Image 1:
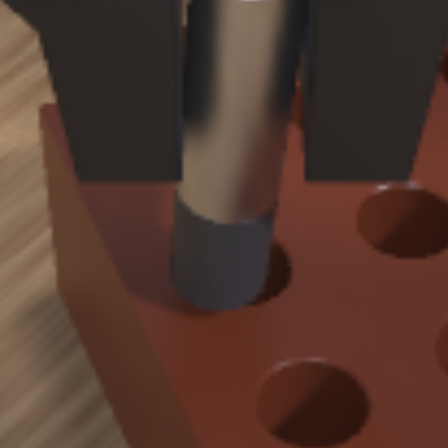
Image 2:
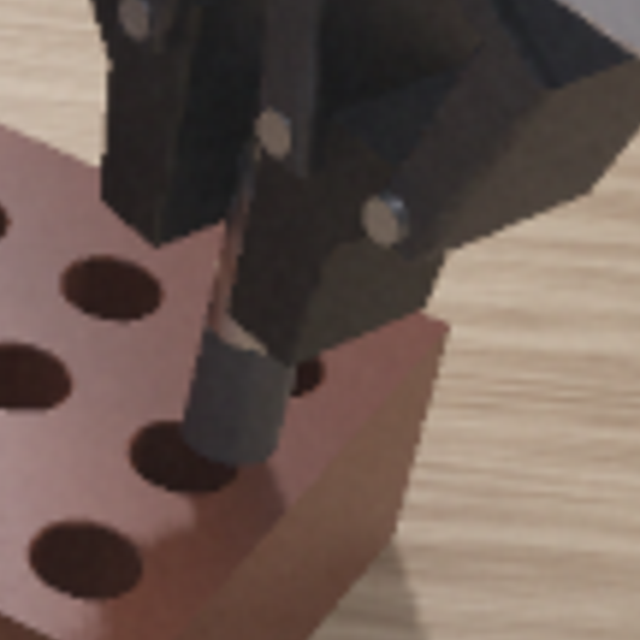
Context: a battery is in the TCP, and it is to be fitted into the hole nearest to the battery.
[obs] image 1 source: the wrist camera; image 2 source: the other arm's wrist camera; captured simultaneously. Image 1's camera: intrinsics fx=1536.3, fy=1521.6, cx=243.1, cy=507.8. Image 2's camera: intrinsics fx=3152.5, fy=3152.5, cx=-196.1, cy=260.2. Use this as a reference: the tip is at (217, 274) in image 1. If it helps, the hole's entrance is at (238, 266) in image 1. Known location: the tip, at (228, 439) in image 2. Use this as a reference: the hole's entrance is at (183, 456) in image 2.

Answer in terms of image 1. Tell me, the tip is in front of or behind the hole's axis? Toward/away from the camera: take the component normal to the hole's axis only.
in front
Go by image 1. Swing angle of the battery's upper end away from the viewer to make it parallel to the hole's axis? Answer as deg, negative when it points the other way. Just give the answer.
+5
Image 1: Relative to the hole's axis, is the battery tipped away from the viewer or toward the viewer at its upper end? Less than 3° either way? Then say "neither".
toward
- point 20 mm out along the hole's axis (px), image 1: (243, 129)
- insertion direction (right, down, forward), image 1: [-0.03, 0.56, 0.83]
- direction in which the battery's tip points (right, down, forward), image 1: [-0.08, 0.49, 0.87]
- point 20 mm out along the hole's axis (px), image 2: (213, 311)
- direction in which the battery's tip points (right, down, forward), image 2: [-0.12, 0.84, 0.52]
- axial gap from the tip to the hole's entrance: 2.6 mm
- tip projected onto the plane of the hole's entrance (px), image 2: (224, 458)
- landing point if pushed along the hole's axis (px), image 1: (217, 291)
